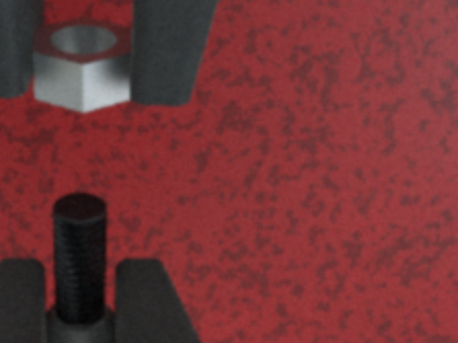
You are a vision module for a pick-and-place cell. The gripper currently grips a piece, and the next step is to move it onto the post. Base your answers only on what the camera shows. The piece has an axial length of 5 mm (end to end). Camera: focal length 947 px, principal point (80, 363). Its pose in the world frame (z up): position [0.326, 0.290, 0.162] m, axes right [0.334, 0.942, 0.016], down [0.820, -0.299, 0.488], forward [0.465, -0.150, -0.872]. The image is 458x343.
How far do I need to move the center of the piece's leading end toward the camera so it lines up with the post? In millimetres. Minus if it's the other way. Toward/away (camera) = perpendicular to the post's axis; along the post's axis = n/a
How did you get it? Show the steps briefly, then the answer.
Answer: Leading end at (83, 88), post at (80, 206)
Gap along the axis ≈ 11.2 mm
Pushed straight on, it lands at (82, 183)
Its miss has a component of 22.5 px away from the camera
Scale that way ≈ 5.12 px/mm
Offset = 22.5 / 5.12 = 4.4 mm
=> 4.4
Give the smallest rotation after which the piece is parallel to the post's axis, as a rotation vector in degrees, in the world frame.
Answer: [0, 0, 0]
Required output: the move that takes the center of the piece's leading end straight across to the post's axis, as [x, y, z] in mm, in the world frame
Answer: [0.9, -0.7, 4.3]
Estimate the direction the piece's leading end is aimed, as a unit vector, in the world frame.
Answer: [0.92, -0.32, -0.24]
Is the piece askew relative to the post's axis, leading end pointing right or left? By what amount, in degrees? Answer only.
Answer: 0°
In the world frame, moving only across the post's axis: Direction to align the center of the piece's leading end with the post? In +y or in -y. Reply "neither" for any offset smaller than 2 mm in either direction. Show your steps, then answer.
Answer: Move right ≈ -0.3 mm, along [0.33, 0.94, 0.02]
Move away from the camera ≈ -4.4 mm, along [-0.22, 0.10, -0.97]
y: -0.3 × 0.94 + -4.4 × 0.1 = -0.7 mm
=> neither
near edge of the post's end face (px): (80, 221)
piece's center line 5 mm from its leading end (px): (83, 40)
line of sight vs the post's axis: 57°
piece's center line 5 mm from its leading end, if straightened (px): (83, 40)
